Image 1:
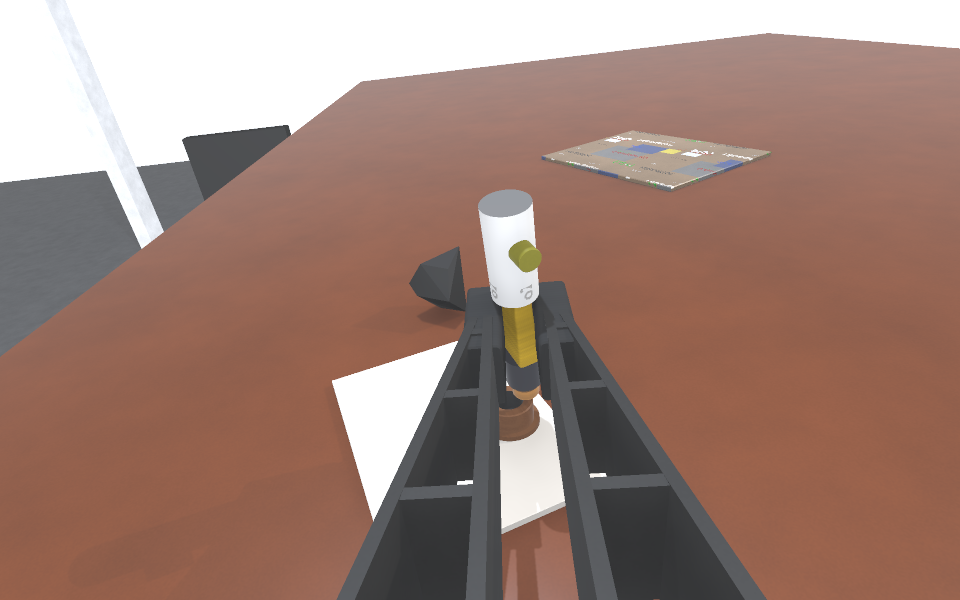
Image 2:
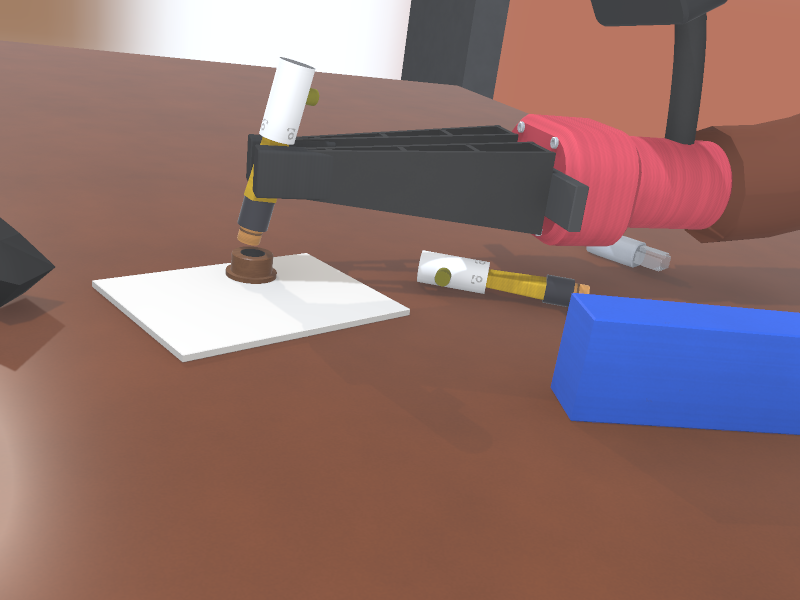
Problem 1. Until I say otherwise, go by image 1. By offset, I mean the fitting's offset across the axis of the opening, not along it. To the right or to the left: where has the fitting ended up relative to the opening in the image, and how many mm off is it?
To the right, 6 mm
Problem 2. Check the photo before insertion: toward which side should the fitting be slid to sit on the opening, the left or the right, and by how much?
The left, 6 mm
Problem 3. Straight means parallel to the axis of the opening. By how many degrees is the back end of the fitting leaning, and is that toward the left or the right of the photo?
2°, toward the left.
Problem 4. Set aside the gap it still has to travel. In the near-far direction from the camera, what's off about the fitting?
It's too far from the camera.
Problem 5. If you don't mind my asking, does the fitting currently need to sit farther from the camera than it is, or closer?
closer
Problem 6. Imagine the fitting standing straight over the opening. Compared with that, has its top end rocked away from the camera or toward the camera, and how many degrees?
Toward the camera, 11 degrees.
